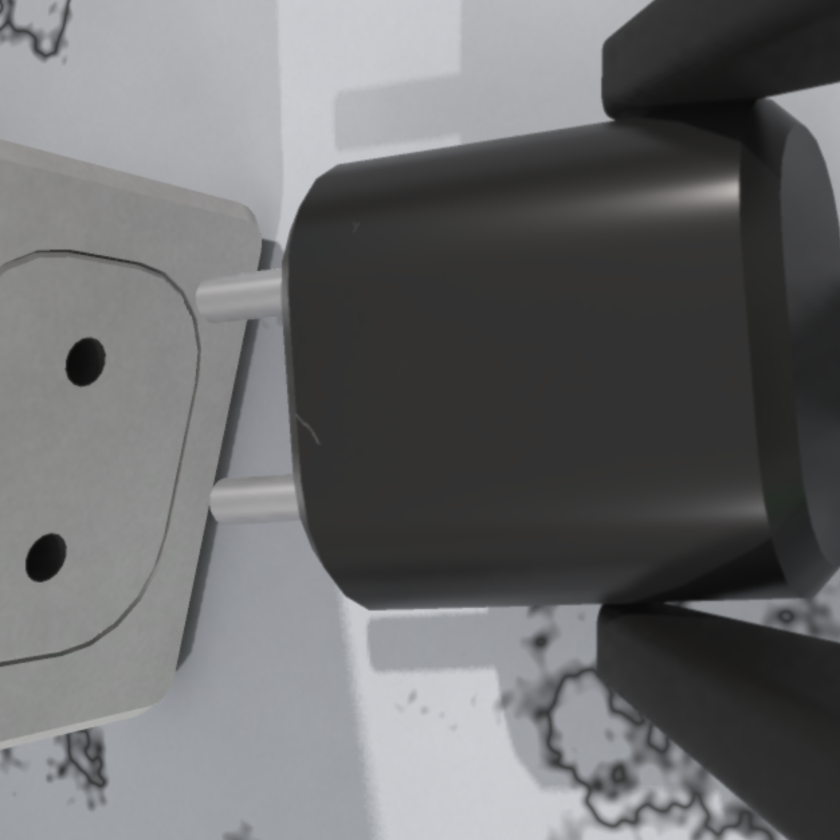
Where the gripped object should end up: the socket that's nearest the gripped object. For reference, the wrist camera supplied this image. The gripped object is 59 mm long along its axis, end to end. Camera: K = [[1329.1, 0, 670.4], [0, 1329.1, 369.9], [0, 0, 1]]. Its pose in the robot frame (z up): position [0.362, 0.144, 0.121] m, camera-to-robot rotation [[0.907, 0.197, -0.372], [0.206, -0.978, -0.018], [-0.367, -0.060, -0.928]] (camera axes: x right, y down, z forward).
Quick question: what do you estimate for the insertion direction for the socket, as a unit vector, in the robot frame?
[-1.00, 0.00, 0.00]

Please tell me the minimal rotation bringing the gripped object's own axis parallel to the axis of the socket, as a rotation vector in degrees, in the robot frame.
[0, -2, -16]

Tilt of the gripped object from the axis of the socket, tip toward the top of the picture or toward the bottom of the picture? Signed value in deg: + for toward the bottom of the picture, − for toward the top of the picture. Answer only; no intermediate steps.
+16

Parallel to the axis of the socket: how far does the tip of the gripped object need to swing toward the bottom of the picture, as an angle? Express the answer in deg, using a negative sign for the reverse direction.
-16

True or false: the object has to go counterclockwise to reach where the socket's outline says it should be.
False.

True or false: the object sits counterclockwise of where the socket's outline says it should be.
True.

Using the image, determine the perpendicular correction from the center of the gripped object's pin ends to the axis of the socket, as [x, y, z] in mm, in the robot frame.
[0.0, -8.4, 4.2]

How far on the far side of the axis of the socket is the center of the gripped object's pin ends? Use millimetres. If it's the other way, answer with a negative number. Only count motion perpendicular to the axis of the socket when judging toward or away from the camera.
+2.6

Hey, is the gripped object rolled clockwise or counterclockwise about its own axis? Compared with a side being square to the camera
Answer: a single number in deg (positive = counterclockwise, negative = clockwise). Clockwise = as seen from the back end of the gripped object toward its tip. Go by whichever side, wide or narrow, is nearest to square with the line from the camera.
-3
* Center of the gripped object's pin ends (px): (214, 401)
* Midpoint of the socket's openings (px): (66, 460)
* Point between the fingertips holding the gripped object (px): (624, 360)
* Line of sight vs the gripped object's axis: 52°
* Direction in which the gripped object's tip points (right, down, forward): [-0.94, 0.08, 0.33]
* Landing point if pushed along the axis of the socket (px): (116, 375)
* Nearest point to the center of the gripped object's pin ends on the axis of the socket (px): (164, 489)
